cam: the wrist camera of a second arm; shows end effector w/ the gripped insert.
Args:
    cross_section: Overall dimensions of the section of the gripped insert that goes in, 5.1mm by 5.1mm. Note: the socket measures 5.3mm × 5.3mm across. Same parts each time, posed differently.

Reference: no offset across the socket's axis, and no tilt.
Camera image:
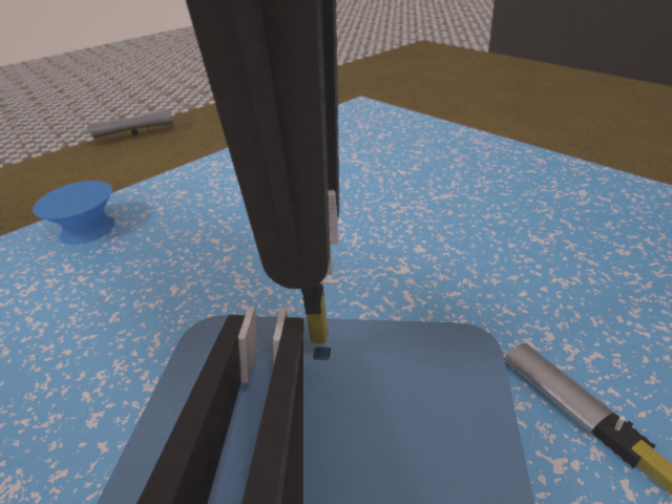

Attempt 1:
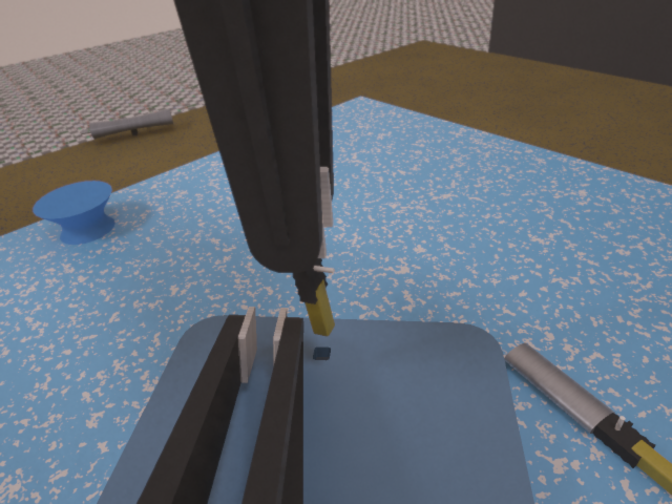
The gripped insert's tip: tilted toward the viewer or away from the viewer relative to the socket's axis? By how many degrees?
2 degrees toward
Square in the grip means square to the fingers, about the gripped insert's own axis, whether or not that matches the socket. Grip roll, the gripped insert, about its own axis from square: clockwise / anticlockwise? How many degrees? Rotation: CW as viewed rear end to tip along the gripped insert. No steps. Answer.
17 degrees clockwise
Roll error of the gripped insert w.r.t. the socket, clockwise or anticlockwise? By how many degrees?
17 degrees clockwise
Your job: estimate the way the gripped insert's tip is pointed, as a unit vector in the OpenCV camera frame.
[0.18, 0.80, 0.57]
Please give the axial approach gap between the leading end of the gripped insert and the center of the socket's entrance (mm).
17.0

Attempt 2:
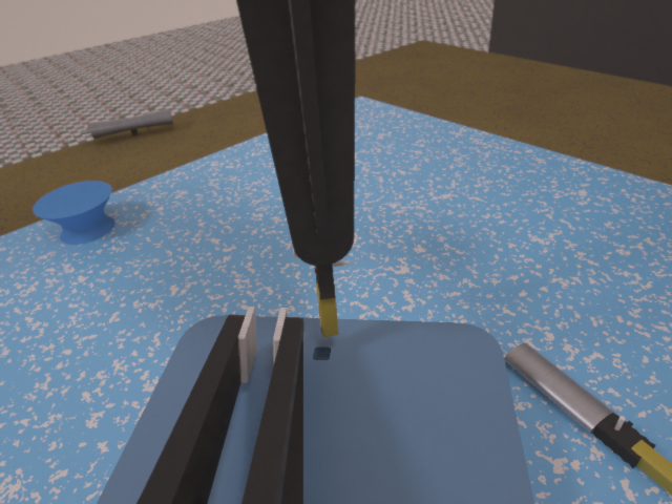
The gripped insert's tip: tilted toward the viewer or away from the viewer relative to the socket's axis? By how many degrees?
14 degrees toward
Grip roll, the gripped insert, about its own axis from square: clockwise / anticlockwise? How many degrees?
0 degrees
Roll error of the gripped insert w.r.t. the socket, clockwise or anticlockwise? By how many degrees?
18 degrees anticlockwise
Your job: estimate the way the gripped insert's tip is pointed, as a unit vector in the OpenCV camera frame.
[0.08, 0.92, 0.38]
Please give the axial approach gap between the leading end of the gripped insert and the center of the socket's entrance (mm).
7.3

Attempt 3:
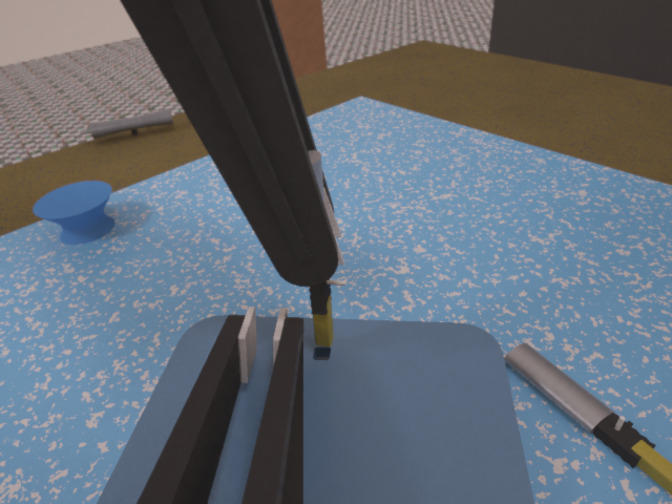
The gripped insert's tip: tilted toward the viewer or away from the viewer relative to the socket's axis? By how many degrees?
5 degrees toward
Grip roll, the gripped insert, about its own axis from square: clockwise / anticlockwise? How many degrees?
13 degrees clockwise
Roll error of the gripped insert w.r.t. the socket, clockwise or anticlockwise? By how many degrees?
3 degrees clockwise
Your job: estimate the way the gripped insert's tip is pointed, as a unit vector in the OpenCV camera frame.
[0.05, 0.85, 0.52]
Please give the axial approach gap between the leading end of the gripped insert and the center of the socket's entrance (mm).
4.5

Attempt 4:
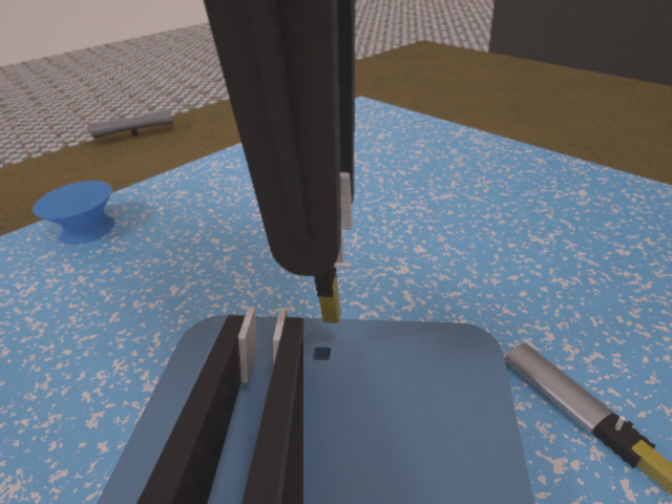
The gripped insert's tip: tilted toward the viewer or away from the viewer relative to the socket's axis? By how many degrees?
6 degrees away
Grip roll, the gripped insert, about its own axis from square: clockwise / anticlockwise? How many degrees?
0 degrees
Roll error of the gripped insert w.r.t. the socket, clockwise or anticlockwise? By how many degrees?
3 degrees clockwise
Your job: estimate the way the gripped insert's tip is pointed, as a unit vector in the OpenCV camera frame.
[0.09, 0.73, 0.68]
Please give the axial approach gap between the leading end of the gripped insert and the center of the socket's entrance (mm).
12.8

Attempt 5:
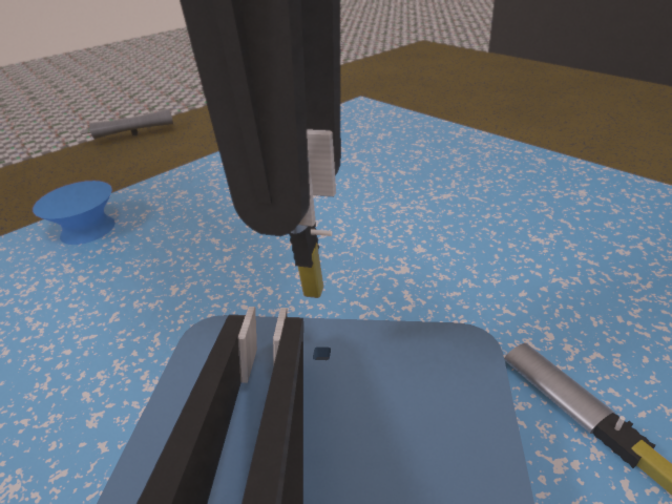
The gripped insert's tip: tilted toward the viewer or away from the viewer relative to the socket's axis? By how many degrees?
5 degrees away
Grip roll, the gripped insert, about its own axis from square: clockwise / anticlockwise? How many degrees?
4 degrees anticlockwise
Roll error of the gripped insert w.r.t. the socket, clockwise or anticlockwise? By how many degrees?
7 degrees clockwise
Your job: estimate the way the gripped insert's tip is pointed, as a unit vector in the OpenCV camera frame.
[0.09, 0.73, 0.67]
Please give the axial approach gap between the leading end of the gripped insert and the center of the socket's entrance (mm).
24.9
